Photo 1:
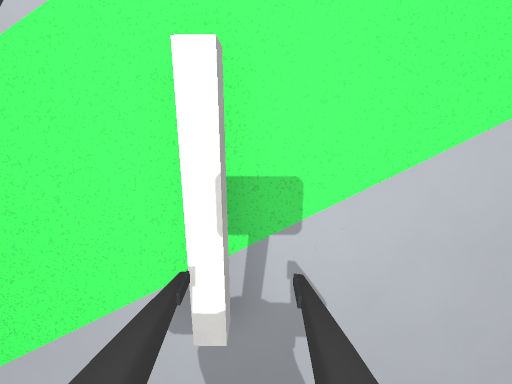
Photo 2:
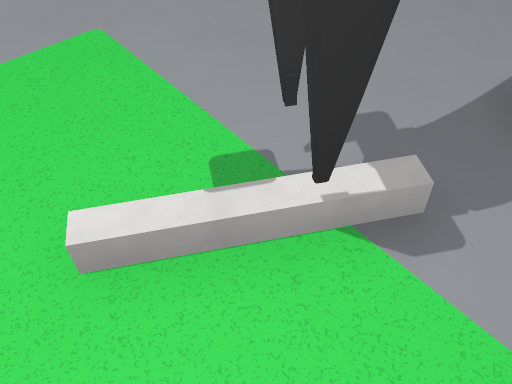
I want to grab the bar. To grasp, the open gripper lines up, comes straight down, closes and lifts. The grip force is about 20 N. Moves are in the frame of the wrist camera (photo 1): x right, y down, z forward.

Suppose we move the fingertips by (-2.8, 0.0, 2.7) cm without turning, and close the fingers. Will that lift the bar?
Yes

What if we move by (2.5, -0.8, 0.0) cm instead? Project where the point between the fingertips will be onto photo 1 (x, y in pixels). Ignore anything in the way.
(280, 264)

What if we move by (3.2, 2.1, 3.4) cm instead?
(285, 291)

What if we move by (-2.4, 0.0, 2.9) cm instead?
(211, 266)
